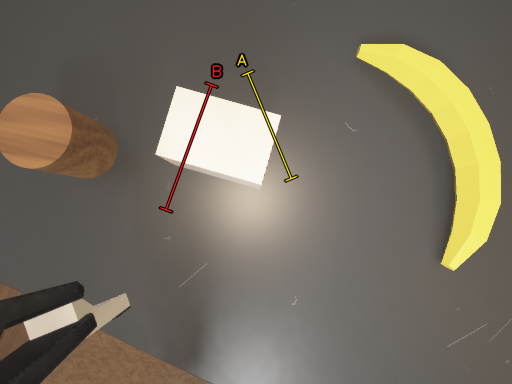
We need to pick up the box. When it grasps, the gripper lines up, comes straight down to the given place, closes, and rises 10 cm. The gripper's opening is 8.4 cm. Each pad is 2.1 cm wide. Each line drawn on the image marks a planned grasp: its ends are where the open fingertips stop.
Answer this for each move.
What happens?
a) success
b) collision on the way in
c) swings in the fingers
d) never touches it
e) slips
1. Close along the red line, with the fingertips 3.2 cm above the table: a
